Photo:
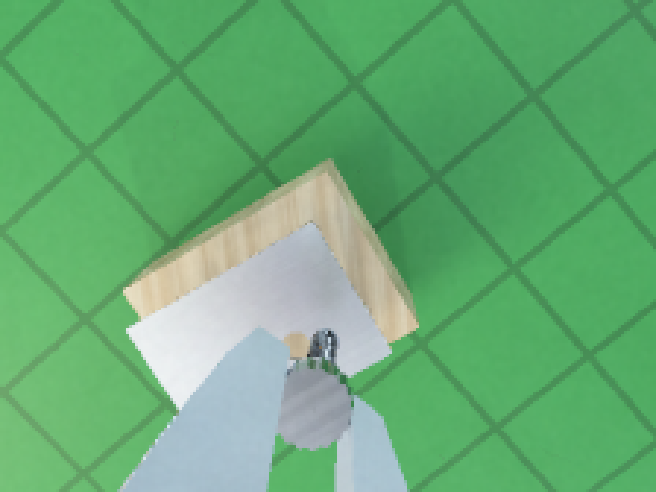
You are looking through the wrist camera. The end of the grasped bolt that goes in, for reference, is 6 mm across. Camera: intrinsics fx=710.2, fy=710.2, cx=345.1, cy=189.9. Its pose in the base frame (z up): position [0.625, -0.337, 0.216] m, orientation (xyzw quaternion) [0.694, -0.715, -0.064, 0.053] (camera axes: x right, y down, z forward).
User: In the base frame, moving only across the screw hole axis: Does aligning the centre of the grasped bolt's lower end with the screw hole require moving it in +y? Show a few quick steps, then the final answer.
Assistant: Move right ≈ -6.3 mm, along [-0.20, -0.98, 0.00]
Move away from the camera ≈ 7.8 mm, along [-0.98, 0.20, 0.00]
y: -6.3 × -0.98 + 7.8 × 0.2 = 7.7 mm
Answer: yes
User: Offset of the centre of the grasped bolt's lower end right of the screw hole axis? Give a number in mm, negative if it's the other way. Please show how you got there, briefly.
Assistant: Tip at [325, 340], screw hole at [296, 346]
Gap along the axis ≈ 13.2 mm
Pushed straight in, it lands at [327, 320]
Its miss has a component of 26.4 px right
Scale that way ≈ 4.16 px/mm
Offset = 26.4 / 4.16 = 6.3 mm
Answer: 6.3
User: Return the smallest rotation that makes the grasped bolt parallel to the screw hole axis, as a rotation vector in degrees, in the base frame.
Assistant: [1, -5, 0]
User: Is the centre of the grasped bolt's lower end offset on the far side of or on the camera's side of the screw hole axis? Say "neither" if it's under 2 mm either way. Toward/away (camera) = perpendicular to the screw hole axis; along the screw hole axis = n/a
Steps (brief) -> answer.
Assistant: Tip at [325, 340], screw hole at [296, 346]
Gap along the axis ≈ 13.2 mm
Pushed straight in, it lands at [327, 320]
Its miss has a component of 30.9 px towards the camera
Scale that way ≈ 3.96 px/mm
Offset = 30.9 / 3.96 = 7.8 mm
Answer: camera's side
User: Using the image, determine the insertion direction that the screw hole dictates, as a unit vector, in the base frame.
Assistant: [0.00, 0.00, -1.00]
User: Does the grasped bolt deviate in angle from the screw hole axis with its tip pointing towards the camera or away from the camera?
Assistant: away
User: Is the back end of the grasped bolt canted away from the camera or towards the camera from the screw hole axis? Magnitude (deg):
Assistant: 5 degrees towards
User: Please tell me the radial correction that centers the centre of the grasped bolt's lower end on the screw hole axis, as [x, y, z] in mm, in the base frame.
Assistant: [-6.4, 7.7, 0.0]
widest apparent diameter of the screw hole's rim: 30 px
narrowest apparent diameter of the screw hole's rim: 29 px
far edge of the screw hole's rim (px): [294, 360]
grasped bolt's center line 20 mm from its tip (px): [318, 371]
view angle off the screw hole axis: 22 degrees
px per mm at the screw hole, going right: 4.1
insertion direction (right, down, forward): [0.01, -0.16, 0.99]
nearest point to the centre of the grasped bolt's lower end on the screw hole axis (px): [291, 369]
